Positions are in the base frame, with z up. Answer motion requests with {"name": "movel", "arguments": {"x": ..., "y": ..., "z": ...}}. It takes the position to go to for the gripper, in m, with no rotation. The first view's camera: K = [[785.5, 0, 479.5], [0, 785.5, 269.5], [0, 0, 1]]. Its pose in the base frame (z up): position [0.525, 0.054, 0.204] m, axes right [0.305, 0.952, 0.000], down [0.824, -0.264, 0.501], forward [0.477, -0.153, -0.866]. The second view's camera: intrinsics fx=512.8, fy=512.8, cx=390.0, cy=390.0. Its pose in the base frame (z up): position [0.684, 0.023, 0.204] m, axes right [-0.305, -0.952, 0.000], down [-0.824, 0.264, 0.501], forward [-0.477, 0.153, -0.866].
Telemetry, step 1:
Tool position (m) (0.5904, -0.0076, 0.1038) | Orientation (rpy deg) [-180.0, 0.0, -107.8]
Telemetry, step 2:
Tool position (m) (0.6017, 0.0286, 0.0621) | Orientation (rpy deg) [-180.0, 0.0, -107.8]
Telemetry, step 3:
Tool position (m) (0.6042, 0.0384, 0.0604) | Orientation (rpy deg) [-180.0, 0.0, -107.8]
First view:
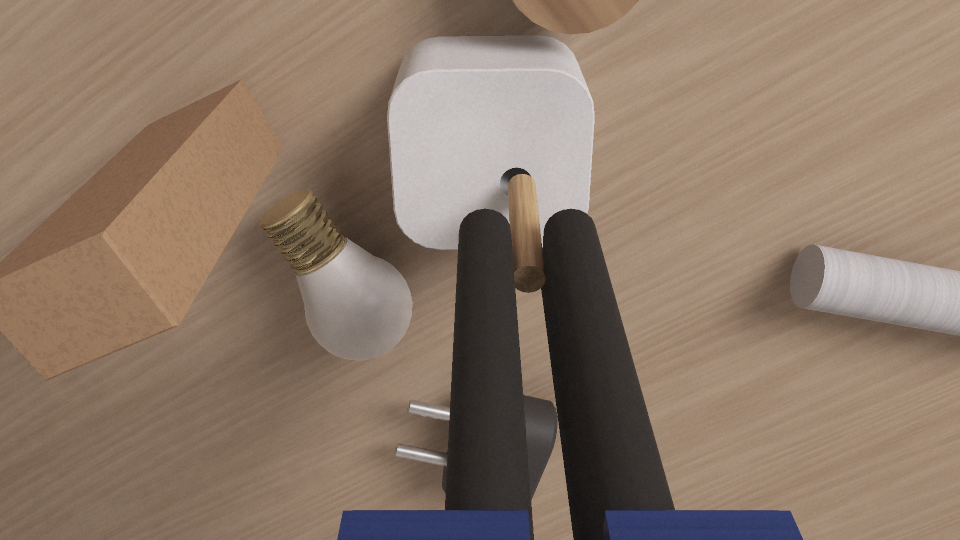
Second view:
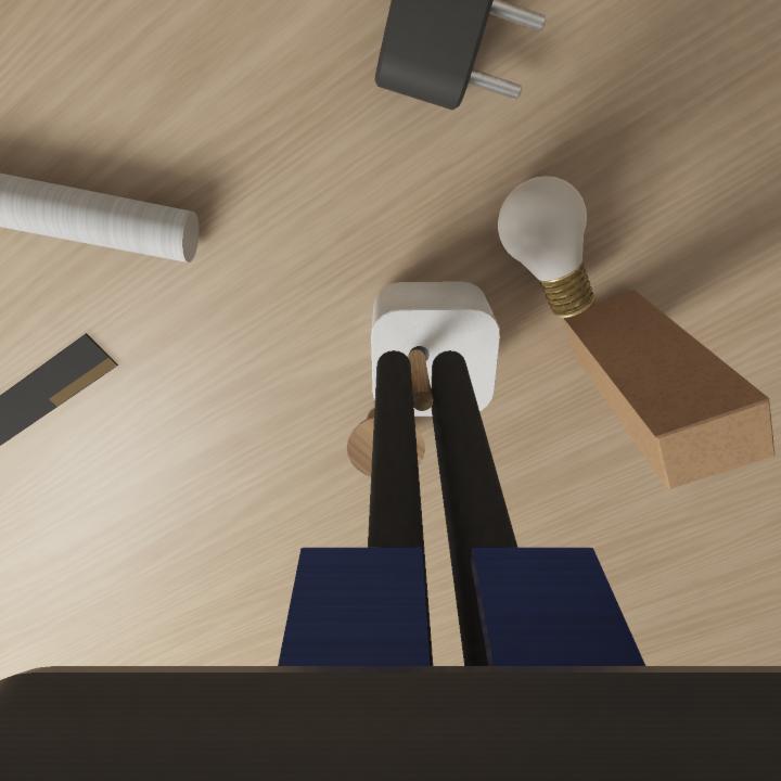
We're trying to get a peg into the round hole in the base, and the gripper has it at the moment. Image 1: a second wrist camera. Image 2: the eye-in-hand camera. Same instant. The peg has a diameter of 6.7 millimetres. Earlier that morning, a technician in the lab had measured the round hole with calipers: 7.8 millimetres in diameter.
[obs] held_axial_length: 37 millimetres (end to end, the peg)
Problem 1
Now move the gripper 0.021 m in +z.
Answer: {"name": "movel", "arguments": {"x": 0.6042, "y": 0.0384, "z": 0.0814}}

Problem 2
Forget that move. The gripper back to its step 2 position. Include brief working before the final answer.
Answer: Now at (0.6042, 0.0384, 0.0604)
Move by (-0.0025, -0.0098, 0.0017)
x: 0.6042 - 0.0025 = 0.6017
y: 0.0384 - 0.0098 = 0.0286
z: 0.0604 + 0.0017 = 0.0621
=> {"name": "movel", "arguments": {"x": 0.6017, "y": 0.0286, "z": 0.0621}}
